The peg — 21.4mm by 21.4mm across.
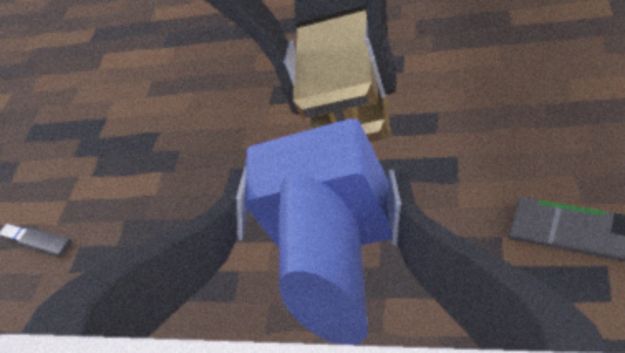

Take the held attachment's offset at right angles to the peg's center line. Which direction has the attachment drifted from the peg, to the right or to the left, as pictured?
It has drifted to the left.

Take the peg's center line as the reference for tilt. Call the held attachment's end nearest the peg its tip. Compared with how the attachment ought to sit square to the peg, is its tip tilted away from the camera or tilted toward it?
Toward it

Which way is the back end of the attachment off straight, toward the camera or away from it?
Away from the camera, by 3°.

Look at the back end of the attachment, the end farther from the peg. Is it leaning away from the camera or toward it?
Away

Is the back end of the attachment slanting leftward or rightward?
It slants rightward.

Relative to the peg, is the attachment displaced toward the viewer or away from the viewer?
Away from the viewer

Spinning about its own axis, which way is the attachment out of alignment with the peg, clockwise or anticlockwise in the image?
It's out anticlockwise.

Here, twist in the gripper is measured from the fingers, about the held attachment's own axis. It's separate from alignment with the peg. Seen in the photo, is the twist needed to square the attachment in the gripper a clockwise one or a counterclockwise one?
It's a clockwise twist.
